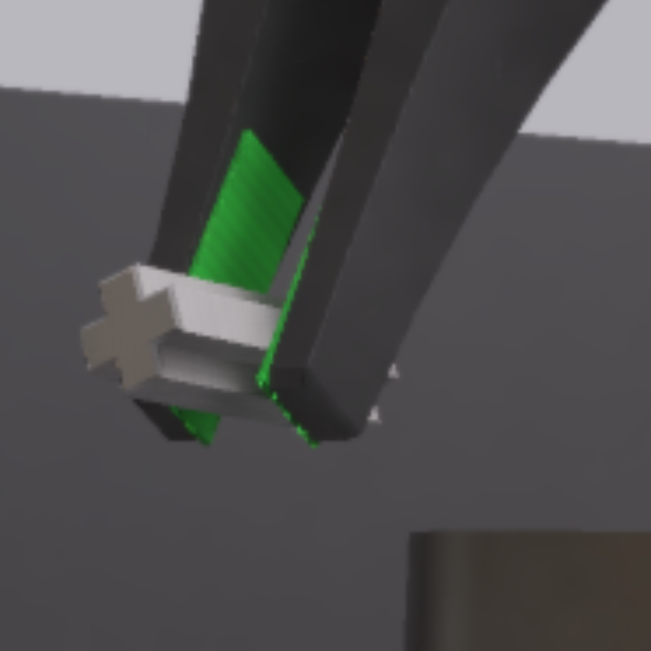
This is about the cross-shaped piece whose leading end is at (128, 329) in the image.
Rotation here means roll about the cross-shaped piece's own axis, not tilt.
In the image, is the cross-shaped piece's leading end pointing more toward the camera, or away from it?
Toward

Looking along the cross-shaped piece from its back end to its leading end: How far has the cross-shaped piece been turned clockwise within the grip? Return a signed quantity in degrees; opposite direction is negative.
21

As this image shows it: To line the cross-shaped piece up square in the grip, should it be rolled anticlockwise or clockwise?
Clockwise
